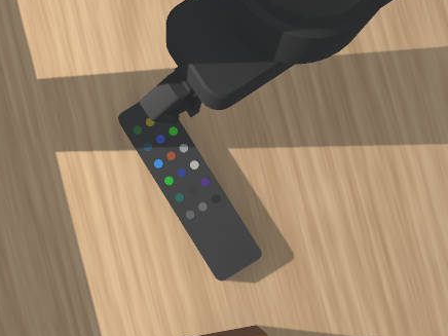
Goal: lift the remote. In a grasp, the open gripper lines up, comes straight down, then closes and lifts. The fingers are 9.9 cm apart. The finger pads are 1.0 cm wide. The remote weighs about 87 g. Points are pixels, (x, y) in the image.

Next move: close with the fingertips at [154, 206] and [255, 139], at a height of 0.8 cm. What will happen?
It's held firmly, and lifts cleanly.
